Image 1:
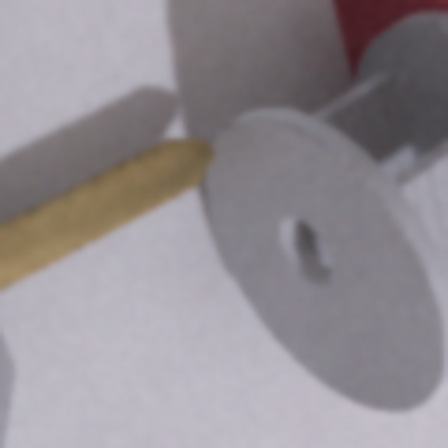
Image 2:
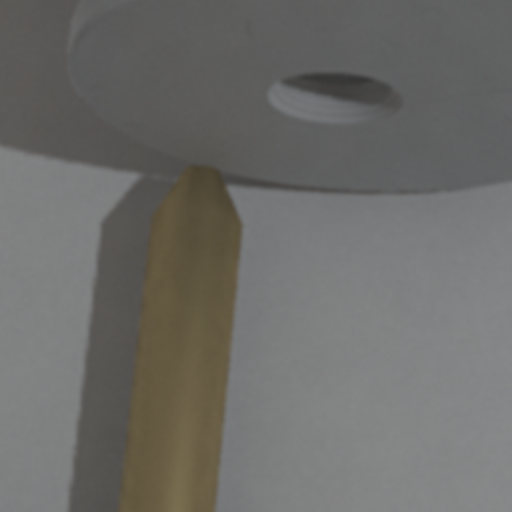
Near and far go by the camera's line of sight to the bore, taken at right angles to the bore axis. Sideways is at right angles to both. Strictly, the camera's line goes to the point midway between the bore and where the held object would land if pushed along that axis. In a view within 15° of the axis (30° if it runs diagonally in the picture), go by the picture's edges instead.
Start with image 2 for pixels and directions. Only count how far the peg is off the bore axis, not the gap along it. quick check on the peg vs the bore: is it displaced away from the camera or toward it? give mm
away from the camera, 17.9 mm

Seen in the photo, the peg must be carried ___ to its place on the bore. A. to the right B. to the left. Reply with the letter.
A

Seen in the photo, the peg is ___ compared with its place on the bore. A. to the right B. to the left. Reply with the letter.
B

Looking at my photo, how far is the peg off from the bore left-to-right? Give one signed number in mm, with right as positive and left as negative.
-10.6 mm

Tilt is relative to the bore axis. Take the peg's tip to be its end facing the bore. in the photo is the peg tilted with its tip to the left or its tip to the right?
right

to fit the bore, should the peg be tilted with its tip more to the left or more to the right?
left
